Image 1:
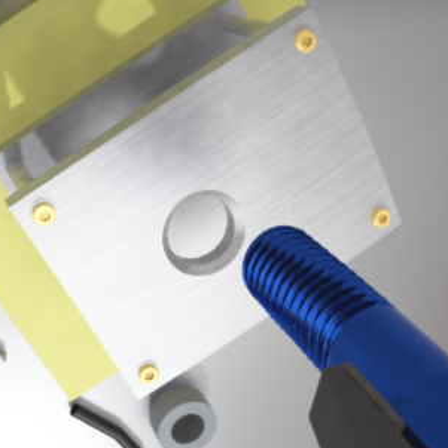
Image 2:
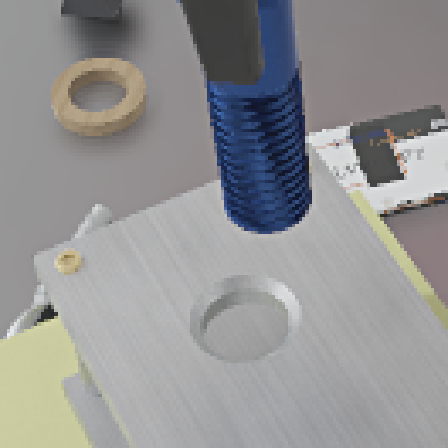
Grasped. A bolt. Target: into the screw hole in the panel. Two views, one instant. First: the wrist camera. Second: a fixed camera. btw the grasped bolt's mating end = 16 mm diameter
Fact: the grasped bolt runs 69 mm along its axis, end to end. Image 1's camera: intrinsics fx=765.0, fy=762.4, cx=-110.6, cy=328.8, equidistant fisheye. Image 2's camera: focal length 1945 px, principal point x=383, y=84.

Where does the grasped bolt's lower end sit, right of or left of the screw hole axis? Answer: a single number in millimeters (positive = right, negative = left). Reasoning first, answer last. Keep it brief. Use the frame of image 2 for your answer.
Tip at x=268, y=202, screw hole at x=245, y=317
Gap along the axis ≈ 34.3 mm
Pushed straight in, it lands at x=279, y=322
Its miss has a component of 33.9 px right
Scale that way ≈ 5.34 px/mm
Offset = 33.9 / 5.34 = 6.3 mm
Answer: +6.3
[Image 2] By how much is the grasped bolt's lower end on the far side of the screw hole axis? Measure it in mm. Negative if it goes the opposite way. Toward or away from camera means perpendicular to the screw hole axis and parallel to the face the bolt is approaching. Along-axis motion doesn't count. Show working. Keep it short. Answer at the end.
Image 2: tip at x=268, y=202, screw hole at x=245, y=317
Image 1: tip at x=277, y=262, screw hole at x=204, y=233
Let g be the gap along the axis, d the offset away from image 2's camera, and s the offset to the right in image 2
s ≈ 6.3 mm
In image 2 it looks 19.5 mm out along the axis: 0.62 g + 0.79 d - 0.01 s = 19.5
In image 1 it looks 13.8 mm out along the axis: 0.5 g - 0.53 d - 0.68 s = 13.8
Solving: g = 34.1 mm, d = -2.0 mm
Answer: -2.0
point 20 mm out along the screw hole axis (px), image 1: x=239, y=266
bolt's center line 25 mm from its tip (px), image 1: x=341, y=324
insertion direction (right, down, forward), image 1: [0.00, -0.45, 0.89]
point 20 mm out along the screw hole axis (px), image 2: x=237, y=249
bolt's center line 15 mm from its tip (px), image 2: x=261, y=143
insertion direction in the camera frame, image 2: [0.02, 0.70, 0.71]
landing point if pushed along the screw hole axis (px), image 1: x=210, y=206
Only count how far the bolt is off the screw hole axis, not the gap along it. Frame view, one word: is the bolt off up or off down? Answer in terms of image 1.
up
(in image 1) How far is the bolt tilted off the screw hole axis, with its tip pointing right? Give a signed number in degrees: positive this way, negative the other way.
0
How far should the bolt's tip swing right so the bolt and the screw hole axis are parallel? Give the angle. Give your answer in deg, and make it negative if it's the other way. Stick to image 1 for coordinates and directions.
0
